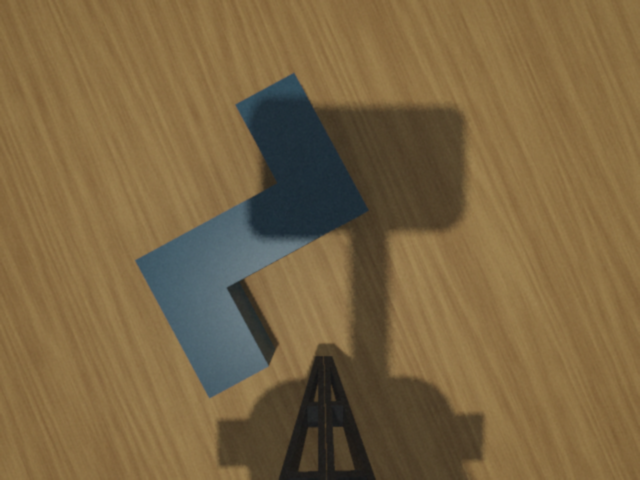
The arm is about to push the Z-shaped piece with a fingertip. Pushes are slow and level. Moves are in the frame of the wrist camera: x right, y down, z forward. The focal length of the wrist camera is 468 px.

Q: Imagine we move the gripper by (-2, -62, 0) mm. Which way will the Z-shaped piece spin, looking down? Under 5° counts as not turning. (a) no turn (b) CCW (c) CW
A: b

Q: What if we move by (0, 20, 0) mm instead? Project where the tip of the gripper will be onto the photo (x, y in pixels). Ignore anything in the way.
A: (323, 416)

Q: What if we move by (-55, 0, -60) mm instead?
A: (105, 425)
